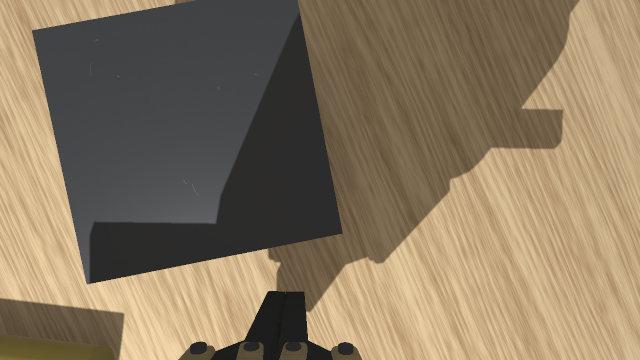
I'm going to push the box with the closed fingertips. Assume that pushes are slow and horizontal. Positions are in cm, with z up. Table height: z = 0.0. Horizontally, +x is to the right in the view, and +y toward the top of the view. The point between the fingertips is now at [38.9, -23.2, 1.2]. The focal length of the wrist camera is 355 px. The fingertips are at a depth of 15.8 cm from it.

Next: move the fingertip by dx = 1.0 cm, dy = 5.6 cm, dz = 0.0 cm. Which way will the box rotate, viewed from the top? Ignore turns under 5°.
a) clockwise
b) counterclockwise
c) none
b

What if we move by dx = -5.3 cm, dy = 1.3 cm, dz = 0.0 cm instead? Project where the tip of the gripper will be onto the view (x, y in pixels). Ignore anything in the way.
[164, 283]
